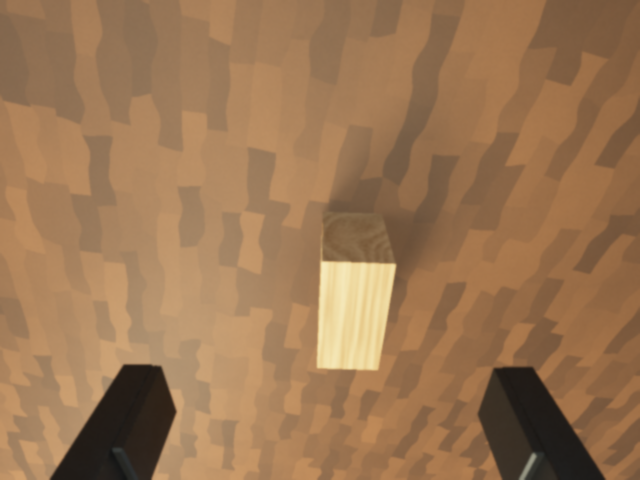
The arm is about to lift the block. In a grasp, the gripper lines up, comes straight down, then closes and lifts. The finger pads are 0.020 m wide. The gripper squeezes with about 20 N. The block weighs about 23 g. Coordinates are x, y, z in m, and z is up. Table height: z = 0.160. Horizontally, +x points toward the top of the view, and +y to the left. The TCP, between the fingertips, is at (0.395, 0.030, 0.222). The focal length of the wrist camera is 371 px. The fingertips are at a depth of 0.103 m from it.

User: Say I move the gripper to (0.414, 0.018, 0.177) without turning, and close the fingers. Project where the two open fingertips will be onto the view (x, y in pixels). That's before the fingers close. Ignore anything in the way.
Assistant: (237, 244) and (484, 244)

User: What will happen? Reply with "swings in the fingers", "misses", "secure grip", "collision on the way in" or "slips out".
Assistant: secure grip
